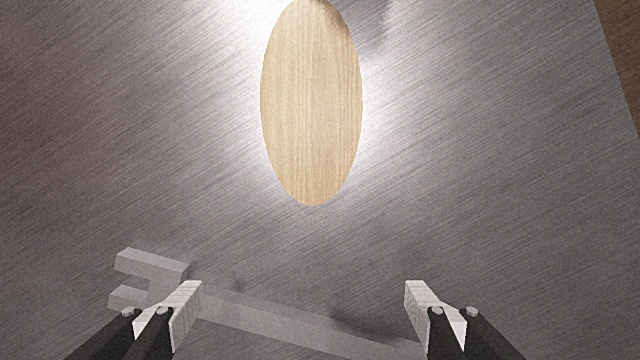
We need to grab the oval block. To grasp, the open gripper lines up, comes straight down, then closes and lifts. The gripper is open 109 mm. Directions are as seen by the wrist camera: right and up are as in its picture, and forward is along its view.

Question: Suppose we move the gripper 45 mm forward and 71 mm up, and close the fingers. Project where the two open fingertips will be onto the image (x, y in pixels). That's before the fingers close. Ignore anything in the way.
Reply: [231, 166] and [384, 166]

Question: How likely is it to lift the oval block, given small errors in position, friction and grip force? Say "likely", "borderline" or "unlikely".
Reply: likely

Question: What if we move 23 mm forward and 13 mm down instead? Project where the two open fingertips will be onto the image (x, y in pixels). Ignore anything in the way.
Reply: [219, 298] and [393, 298]

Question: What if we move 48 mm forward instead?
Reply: [232, 265] and [383, 265]

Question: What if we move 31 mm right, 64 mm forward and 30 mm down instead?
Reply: [278, 297] and [419, 297]

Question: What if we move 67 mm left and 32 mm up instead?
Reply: [80, 234] and [280, 234]

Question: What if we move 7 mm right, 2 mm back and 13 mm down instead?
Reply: [215, 319] and [419, 319]

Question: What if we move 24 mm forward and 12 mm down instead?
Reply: [219, 297] and [392, 297]
